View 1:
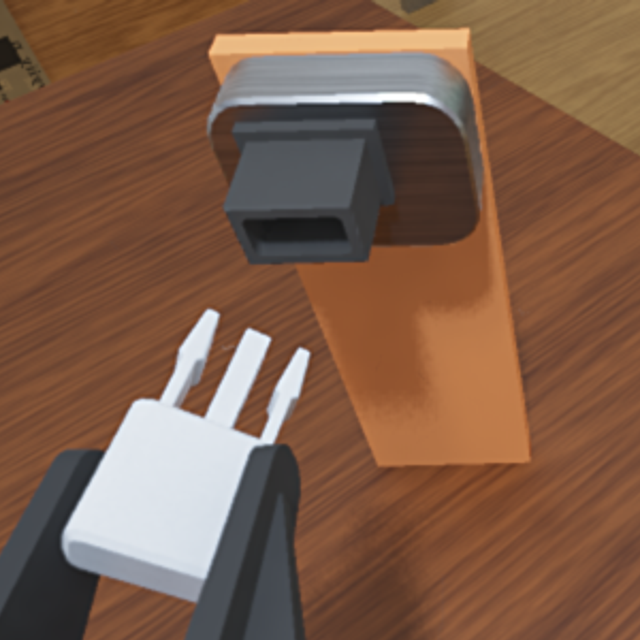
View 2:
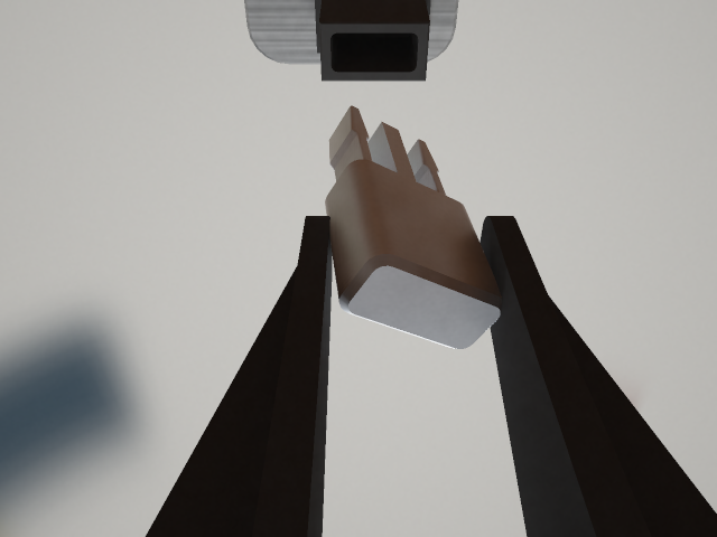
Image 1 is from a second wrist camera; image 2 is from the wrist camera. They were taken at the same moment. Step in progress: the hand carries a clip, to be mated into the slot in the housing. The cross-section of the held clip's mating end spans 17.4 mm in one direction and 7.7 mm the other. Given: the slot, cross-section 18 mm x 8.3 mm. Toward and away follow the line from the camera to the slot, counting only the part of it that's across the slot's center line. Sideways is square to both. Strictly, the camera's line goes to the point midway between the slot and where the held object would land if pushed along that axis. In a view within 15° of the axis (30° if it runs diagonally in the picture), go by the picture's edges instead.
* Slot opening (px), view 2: (374,52)
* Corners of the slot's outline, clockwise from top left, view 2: (330,33), (418,33), (416,72), (331,72)
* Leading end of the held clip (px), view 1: (255,345)
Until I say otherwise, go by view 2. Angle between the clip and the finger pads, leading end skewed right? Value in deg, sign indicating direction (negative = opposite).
-7.1
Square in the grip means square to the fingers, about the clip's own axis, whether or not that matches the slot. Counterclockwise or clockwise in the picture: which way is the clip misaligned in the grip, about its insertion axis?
clockwise
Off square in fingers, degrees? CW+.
+31.3°
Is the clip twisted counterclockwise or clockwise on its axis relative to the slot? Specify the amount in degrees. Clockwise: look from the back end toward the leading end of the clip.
Clockwise, 31.3°
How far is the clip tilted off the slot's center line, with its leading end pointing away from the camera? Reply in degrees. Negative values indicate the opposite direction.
-0.6
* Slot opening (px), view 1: (297,236)
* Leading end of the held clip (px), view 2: (377,141)
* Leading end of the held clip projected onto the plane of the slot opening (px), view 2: (374,68)
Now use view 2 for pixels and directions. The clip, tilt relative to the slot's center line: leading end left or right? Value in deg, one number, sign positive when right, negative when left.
-7.1
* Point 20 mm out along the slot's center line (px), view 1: (276,314)
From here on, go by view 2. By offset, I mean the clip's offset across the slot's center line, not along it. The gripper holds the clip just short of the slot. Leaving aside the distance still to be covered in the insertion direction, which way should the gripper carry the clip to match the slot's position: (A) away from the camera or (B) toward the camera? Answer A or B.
B
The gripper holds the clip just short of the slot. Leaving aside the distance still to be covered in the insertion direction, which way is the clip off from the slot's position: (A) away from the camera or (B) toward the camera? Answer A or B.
A
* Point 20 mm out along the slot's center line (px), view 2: (376,96)
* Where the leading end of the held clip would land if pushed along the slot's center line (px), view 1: (291,221)
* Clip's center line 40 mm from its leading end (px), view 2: (423,300)
